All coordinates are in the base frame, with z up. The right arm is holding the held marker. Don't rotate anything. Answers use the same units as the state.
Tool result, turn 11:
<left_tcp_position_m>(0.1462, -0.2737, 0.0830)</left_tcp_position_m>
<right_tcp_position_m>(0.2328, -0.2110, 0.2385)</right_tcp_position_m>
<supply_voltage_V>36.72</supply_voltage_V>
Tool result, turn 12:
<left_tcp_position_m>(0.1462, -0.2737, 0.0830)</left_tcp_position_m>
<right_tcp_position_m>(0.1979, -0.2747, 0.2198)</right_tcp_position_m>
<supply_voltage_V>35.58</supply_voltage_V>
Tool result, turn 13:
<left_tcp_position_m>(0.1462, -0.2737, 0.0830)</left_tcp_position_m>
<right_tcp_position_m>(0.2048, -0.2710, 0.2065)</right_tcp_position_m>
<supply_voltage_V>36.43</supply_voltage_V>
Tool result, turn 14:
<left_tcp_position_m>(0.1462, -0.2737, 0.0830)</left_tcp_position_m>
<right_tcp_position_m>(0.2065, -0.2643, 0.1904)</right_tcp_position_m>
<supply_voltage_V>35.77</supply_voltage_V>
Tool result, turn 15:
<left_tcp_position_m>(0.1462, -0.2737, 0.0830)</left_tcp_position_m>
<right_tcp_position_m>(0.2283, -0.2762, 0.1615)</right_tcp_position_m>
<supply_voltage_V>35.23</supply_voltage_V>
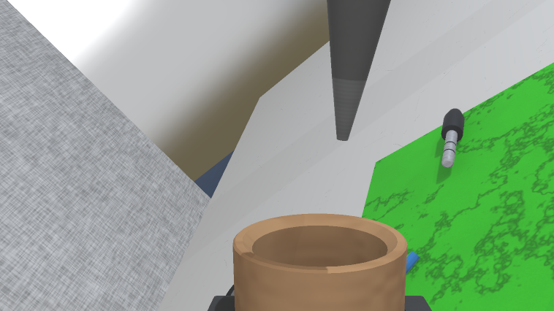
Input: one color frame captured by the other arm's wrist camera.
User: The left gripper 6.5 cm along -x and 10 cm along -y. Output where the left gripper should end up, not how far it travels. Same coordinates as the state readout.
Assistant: (0.0812, -0.3737, 0.0830)
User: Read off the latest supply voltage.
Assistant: 35.23 V
